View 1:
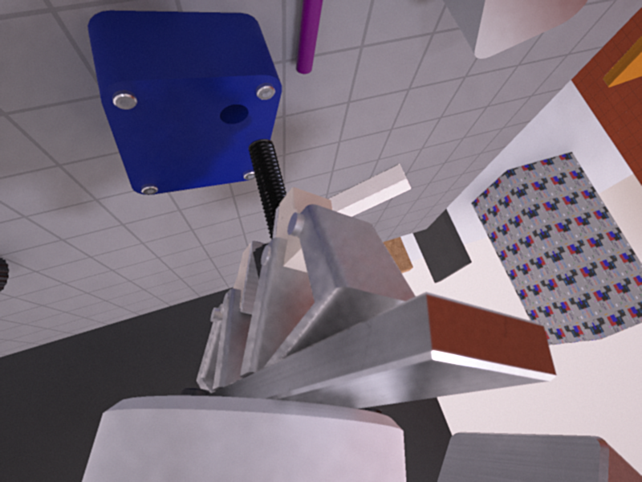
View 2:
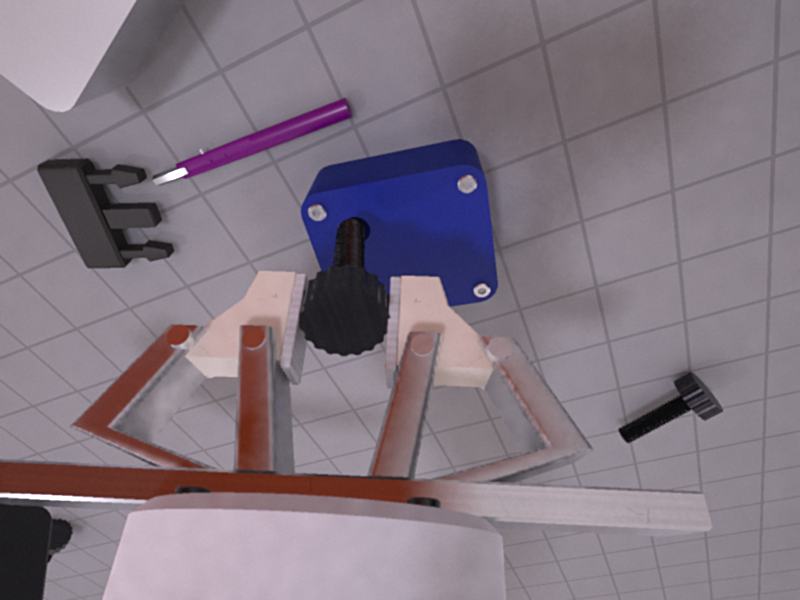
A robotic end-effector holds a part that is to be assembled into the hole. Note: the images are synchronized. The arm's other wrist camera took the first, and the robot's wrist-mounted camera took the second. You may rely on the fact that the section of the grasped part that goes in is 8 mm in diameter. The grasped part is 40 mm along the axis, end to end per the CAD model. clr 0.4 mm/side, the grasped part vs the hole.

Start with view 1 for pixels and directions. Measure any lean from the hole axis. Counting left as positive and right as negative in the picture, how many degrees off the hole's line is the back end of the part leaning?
3.6°

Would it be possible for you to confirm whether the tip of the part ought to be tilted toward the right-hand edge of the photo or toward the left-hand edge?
It ought to be tilted toward the left-hand edge.

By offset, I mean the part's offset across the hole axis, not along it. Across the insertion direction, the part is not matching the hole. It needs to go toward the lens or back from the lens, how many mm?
Toward the lens, 2.8 mm.

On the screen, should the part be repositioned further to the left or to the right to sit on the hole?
It should be repositioned further to the left.

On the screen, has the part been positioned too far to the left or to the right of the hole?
It has been positioned too far to the right.

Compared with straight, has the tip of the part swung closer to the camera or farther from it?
closer

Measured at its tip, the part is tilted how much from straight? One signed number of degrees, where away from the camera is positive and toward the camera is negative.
-3.8°
